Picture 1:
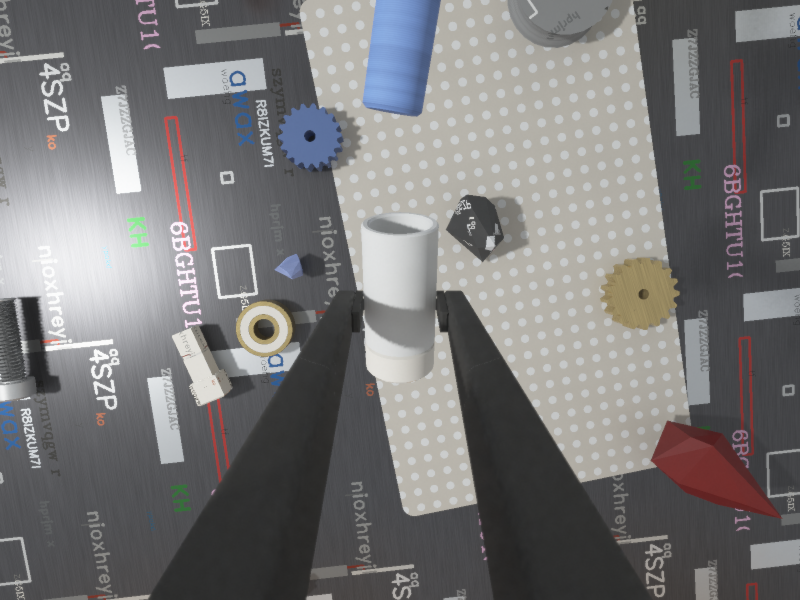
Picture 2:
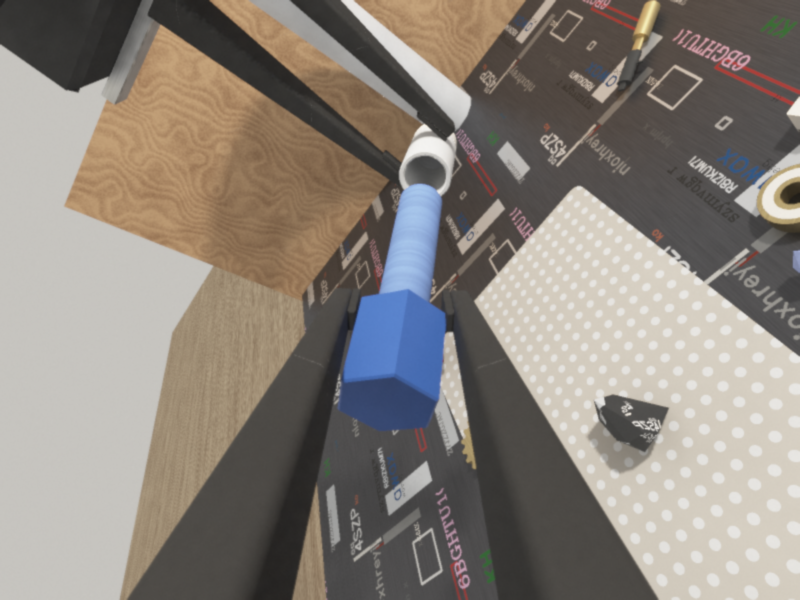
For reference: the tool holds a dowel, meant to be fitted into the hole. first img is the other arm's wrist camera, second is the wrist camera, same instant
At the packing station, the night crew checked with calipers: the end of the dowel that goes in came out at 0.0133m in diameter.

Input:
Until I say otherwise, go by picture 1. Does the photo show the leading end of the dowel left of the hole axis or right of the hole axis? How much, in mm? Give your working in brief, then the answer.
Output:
Leading end at (391, 112), hole at (400, 223)
Gap along the axis ≈ 25.4 mm
Pushed straight in, it lands at (392, 222)
Its miss has a component of 7.5 px left
Scale that way ≈ 4.1 px/mm
Offset = 7.5 / 4.1 = 1.8 mm
Final answer: left, 1.8 mm
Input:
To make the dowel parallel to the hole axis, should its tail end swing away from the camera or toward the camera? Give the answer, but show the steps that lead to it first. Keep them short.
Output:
If it were straight, the dowel would be seen about 84° from end-on
It's seen about 93° from end-on
Its tail end leans 93 - 84 = 9° away from the camera, so its leading end points toward the camera
Final answer: toward
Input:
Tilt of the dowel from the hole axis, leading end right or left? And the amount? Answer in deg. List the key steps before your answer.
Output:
Leading end at (391, 112)
10 mm back along its center line: (399, 63)
If it were straight, that would be at (391, 61)
The difference has a component of 7.7 px right
At about 4.68 px/mm, that's 7.7 / 4.68 = 1.6 mm
Its tail end leans asin(1.6 / 10) = 9° that way, so its leading end points left
Final answer: left, 9°
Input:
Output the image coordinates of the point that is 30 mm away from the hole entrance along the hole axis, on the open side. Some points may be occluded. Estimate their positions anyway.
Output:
(400, 89)
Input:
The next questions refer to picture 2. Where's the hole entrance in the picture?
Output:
(425, 176)
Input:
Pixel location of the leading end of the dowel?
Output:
(421, 200)
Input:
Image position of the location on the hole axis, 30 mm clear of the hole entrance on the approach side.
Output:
(415, 209)
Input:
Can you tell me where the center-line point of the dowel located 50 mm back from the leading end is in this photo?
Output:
(401, 317)
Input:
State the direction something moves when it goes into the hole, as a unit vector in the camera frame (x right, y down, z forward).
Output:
[0.14, -0.55, 0.83]
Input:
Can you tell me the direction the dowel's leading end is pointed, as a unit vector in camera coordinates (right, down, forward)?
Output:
[0.13, -0.72, 0.68]
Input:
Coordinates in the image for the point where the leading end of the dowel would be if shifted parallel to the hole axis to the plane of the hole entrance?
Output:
(428, 173)
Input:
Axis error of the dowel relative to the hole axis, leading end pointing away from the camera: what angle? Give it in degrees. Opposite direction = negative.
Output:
-12
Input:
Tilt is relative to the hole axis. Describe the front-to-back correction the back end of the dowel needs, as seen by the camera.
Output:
Leaning toward the camera
